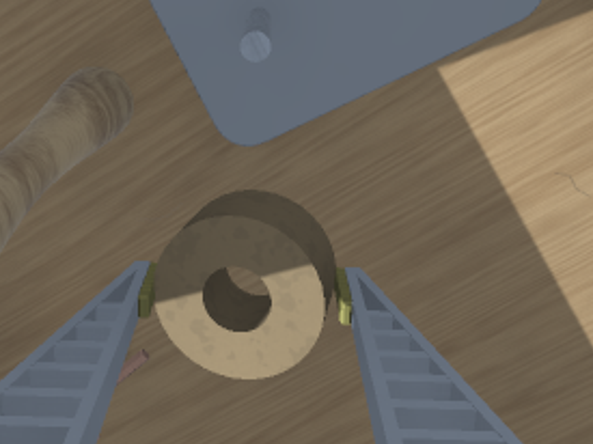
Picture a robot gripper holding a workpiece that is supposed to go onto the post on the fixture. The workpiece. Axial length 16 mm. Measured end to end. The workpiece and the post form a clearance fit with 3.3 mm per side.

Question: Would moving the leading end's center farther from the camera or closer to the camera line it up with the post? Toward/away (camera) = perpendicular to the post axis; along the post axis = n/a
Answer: Closer

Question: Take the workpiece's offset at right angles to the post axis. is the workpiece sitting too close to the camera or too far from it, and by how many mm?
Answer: too far from the camera, 42 mm

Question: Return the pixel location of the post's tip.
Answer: [255, 46]

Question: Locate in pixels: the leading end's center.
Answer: [257, 265]

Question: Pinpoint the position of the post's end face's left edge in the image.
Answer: [240, 45]

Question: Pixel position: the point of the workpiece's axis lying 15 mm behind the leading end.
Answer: [238, 297]

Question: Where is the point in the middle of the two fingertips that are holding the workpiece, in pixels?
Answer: [247, 274]

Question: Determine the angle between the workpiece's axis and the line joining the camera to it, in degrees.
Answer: 26.4°

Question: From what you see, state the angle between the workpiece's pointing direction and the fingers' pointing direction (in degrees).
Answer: 12.4°

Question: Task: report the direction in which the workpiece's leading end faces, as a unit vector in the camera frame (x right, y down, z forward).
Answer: [0.24, -0.25, 0.94]

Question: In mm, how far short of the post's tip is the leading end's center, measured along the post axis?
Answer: Unclear from nearly end-on: roughly 9 to 26 mm. A look from the side would help.

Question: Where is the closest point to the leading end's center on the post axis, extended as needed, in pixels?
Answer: [254, 56]

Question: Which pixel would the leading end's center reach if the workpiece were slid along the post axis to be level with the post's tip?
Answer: [258, 238]
